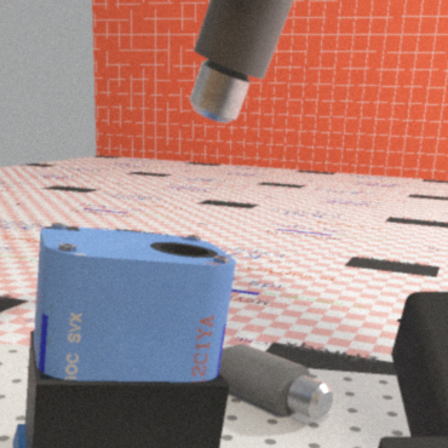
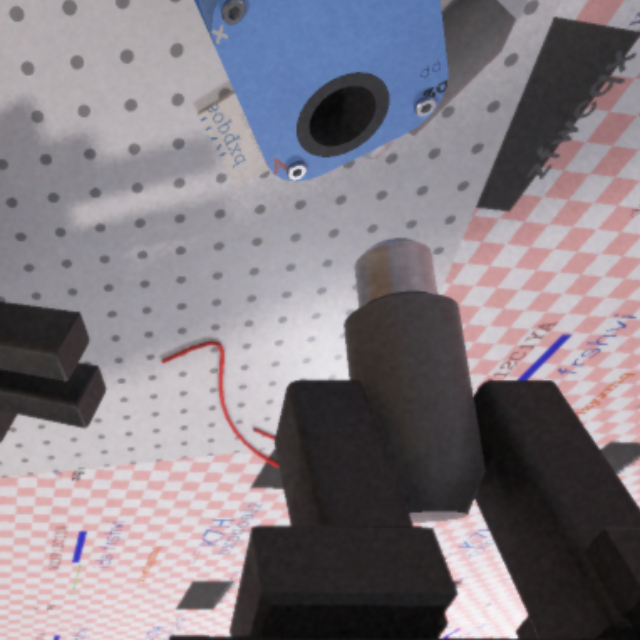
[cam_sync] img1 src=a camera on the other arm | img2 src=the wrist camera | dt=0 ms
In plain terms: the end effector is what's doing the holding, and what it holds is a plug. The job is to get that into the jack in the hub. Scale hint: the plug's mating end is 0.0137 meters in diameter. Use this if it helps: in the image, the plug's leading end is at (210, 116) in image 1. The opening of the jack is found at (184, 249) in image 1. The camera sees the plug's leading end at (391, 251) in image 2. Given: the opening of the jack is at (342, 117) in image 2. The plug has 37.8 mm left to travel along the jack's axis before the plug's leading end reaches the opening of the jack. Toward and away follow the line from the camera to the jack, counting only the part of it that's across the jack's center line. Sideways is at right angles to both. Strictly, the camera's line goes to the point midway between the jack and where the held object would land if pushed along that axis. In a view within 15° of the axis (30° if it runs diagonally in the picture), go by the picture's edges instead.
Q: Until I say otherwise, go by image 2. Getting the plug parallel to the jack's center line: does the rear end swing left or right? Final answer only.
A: Right
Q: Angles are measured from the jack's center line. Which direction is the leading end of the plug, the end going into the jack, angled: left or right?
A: right
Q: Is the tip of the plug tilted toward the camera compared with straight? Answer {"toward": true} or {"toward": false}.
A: {"toward": true}
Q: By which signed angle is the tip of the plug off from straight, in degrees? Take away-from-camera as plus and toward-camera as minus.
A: -7°
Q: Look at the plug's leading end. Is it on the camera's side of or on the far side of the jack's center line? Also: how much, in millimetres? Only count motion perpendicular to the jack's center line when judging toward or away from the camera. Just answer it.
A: Far side, 1.6 mm
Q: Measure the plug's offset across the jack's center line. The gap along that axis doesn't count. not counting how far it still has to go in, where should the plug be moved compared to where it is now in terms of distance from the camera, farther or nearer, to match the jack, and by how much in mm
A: nearer, 1.6 mm
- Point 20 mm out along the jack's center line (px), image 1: (193, 180)
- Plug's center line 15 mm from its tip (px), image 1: (230, 60)
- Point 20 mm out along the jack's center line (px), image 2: (372, 177)
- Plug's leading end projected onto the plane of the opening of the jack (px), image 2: (333, 129)
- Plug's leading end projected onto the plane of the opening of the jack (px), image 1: (192, 252)
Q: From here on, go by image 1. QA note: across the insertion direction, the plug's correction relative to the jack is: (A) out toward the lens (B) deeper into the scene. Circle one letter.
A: B
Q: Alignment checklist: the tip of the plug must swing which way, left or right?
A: right
